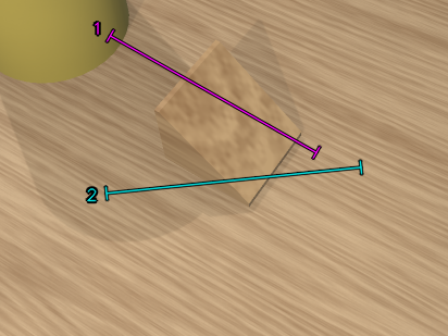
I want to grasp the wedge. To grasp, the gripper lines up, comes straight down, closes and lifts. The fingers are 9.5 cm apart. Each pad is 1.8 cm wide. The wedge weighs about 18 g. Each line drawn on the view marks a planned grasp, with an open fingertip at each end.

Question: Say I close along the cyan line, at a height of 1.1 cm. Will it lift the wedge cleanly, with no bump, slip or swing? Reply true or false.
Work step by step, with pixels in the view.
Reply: Open fingertips: (106, 193) and (360, 167)
Way in: clear.
The fingers overlap it by 0.9 cm from their tips.
They meet a corner or a slope.
That's too steep for friction to hold.
Answer: false
